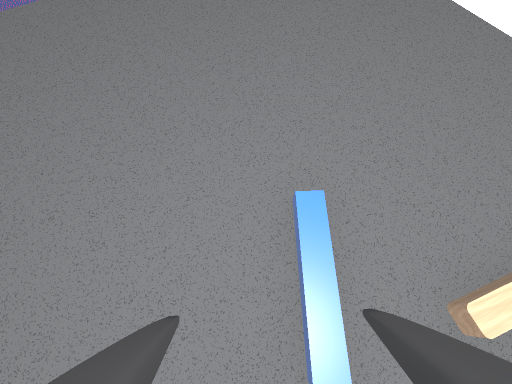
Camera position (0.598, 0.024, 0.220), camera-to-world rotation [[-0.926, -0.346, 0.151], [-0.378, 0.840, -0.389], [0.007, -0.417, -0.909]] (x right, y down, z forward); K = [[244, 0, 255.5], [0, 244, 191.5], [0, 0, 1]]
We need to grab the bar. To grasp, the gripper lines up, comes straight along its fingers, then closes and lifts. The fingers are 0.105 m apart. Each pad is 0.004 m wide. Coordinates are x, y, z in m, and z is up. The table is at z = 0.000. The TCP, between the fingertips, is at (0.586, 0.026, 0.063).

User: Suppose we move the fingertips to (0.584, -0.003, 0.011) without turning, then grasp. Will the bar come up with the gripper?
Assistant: Yes

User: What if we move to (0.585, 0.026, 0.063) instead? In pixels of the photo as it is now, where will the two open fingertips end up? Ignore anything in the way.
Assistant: (182, 320) and (365, 313)

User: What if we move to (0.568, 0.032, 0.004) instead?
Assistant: (218, 332) and (354, 327)

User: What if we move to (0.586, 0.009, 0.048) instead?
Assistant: (198, 290) and (358, 285)

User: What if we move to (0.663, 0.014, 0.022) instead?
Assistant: (116, 258) and (250, 254)

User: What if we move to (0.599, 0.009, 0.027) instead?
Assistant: (190, 285) and (331, 280)

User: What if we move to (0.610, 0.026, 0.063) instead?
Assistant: (144, 302) and (323, 296)

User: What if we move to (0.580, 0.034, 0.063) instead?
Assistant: (183, 338) and (371, 331)
